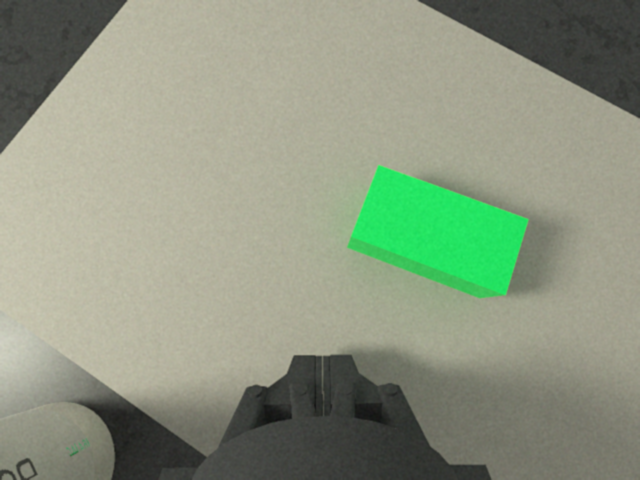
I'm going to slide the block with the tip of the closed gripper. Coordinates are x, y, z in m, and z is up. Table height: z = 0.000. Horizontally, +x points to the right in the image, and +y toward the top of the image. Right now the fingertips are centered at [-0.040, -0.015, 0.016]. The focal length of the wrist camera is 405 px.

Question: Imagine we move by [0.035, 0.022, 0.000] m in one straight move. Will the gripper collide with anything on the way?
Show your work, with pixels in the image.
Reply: Path of the gripper's tip: [322, 365] to [411, 309]
Height above the table: 0.016 m to 0.016 m
Nothing is in the way.
Answer: No.

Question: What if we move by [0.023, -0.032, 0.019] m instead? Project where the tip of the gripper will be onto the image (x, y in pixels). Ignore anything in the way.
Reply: [393, 475]

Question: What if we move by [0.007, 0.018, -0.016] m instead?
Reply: [339, 317]

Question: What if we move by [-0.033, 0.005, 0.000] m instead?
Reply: [237, 352]

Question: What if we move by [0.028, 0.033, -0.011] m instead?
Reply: [386, 283]

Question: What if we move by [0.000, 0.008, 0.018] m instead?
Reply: [322, 349]

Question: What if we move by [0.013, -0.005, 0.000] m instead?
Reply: [355, 379]
